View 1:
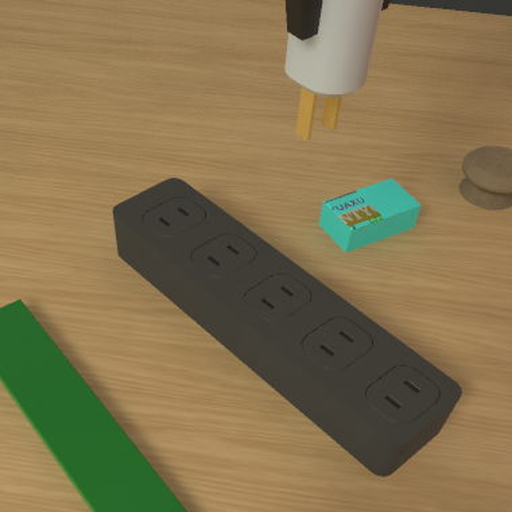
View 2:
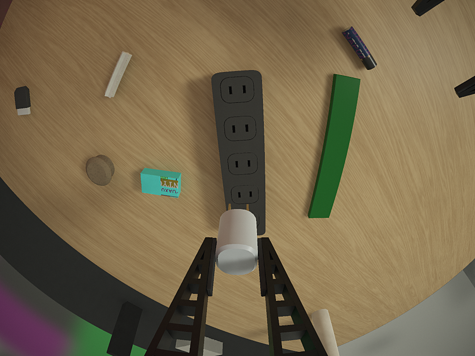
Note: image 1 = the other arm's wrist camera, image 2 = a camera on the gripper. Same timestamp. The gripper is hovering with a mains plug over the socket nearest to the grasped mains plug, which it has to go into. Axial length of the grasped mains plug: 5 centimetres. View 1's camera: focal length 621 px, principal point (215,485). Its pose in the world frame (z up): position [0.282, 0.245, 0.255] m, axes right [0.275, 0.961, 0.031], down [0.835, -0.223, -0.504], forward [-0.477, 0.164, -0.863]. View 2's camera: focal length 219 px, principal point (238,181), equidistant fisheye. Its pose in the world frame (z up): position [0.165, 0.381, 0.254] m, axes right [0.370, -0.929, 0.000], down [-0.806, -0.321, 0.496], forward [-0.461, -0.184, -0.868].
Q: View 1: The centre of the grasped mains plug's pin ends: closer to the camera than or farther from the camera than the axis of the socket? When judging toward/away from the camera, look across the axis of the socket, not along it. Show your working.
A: View 1: leading end at (315,132), socket at (278,296)
View 2: leading end at (238,207), socket at (242,164)
Let g be the gap along the axis, d the offset away from view 1's camera, and s the offset to the right in view 1
s ≈ 4.4 mm
In view 1 it looks 58.3 mm out along the axis: 0.74 g + 0.67 d - 0.01 s = 58.3
In view 2 it looks -4.1 mm across the axis (right is positive): -0.76 d - 0.65 s = -4.1
Solving: g = 77.4 mm, d = 1.6 mm
Answer: farther

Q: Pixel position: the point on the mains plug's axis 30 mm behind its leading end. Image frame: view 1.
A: (330,37)

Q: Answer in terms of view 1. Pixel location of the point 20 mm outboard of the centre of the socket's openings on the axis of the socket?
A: (283,262)

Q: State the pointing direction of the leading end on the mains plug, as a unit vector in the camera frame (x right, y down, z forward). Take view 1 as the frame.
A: [-0.03, 0.54, 0.84]

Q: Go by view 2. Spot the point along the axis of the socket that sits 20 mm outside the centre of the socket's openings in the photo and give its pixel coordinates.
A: (243,172)

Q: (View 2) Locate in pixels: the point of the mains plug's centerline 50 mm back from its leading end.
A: (236,262)

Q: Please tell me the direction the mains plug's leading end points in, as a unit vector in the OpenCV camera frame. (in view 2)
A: [0.02, -0.53, 0.85]

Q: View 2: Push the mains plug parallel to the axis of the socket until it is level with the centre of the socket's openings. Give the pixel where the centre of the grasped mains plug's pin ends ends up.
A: (238,162)

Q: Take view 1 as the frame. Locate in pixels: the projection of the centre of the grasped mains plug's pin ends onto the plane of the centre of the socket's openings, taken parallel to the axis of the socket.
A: (287,295)
